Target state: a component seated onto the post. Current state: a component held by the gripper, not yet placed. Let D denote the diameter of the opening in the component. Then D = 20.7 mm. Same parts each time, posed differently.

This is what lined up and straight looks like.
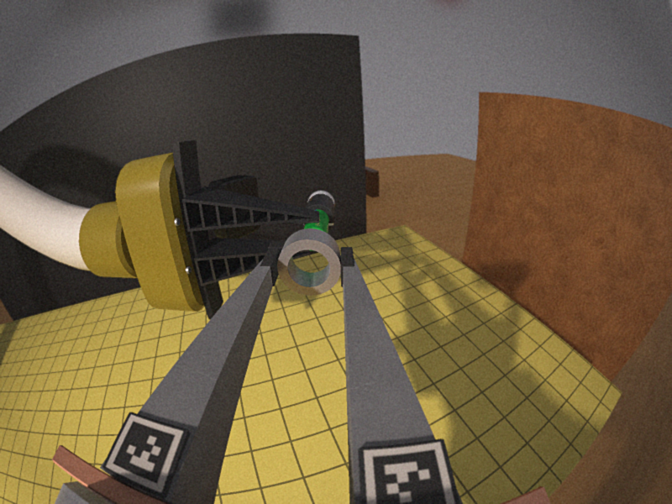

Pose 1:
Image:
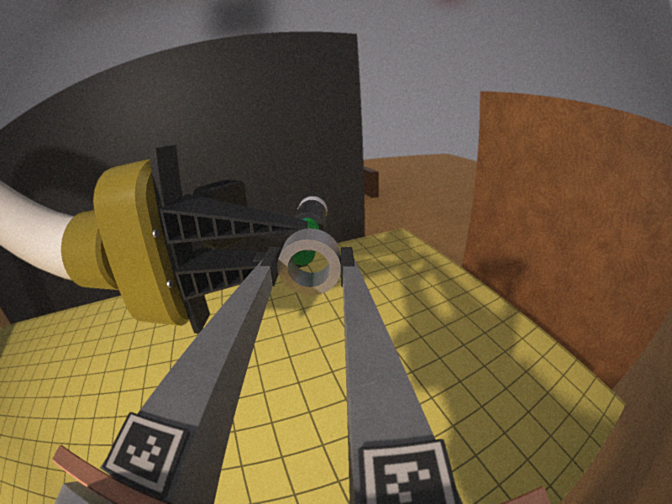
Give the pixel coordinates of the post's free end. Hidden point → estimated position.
(301, 252)

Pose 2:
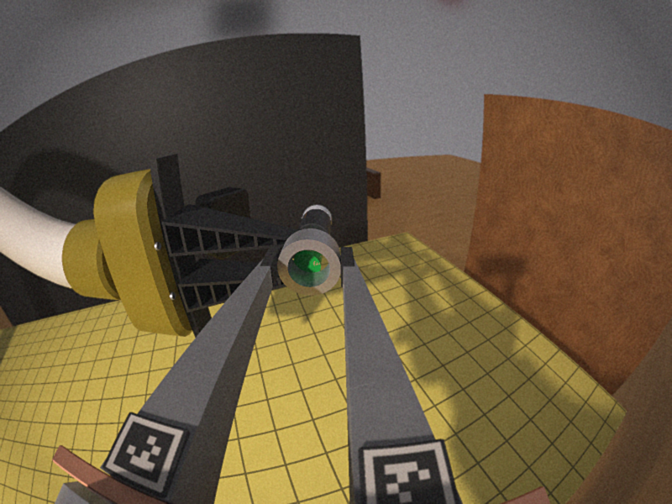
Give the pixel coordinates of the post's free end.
(306, 266)

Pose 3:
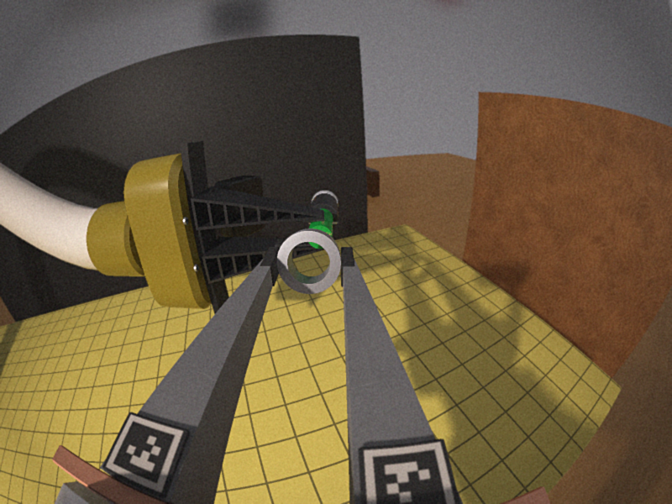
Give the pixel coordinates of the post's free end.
(319, 237)

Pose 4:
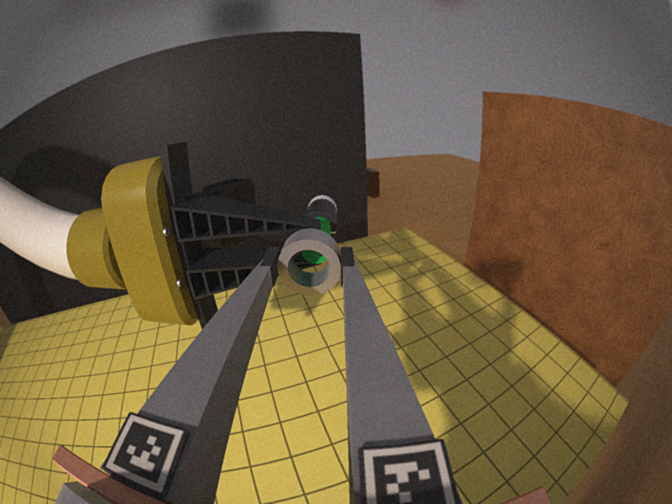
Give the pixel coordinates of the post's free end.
(315, 251)

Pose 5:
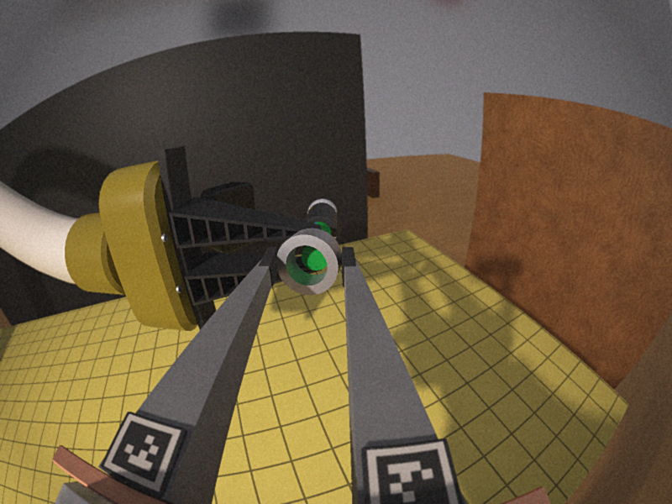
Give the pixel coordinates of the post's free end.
(315, 257)

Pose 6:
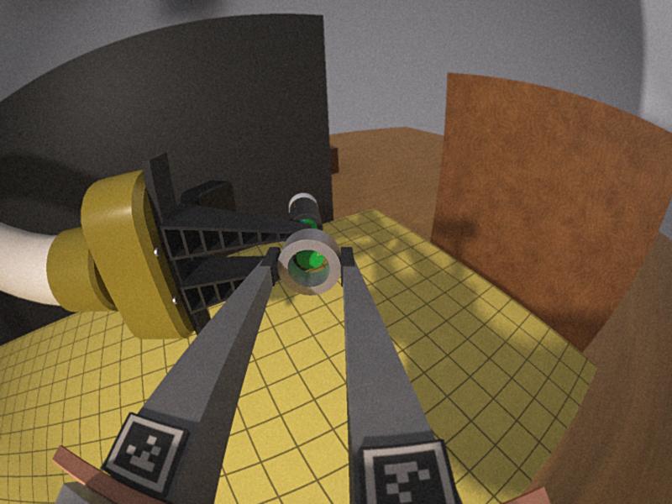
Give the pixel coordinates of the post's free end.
(310, 257)

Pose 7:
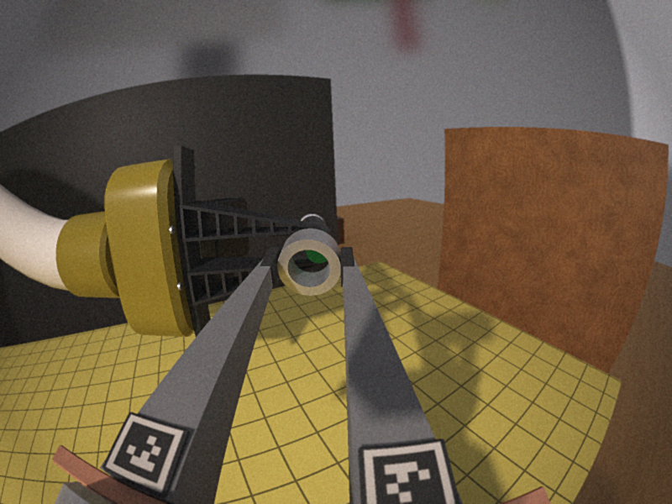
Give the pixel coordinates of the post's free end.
(319, 250)
